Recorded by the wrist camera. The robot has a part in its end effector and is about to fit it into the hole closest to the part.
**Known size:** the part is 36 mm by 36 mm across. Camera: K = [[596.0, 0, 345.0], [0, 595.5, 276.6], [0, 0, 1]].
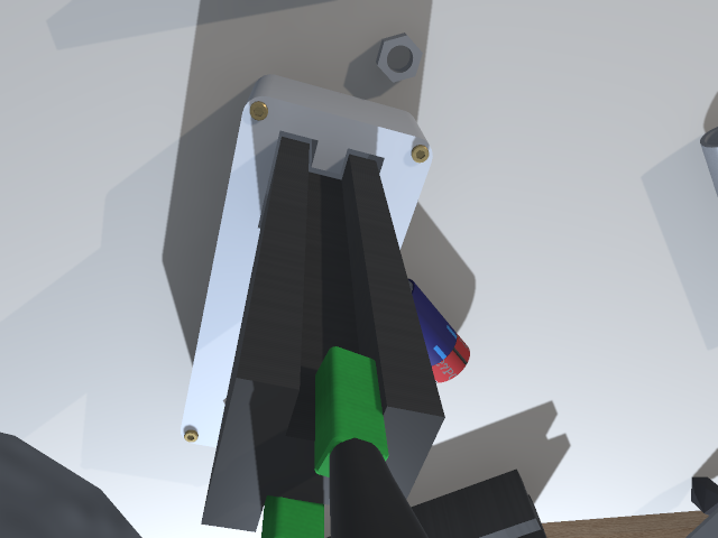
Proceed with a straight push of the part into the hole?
Yes. It's lined up and straight, so push it straight in.
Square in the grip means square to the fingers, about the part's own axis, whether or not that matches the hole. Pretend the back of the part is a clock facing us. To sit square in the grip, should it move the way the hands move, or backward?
It should move the way the hands move, 9°.
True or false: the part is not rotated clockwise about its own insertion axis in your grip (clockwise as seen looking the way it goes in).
True
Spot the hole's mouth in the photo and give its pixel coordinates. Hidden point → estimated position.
(319, 193)
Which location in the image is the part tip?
(317, 193)
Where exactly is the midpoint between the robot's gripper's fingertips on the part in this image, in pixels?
(319, 414)
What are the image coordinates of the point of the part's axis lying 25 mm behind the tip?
(317, 219)
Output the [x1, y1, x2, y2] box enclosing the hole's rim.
[258, 133, 383, 248]
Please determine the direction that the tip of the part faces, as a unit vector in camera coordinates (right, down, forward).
[-0.04, -0.49, 0.87]
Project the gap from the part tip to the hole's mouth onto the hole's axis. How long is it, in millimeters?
0.2 mm
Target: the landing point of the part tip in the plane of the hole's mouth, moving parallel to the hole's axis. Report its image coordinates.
(317, 193)
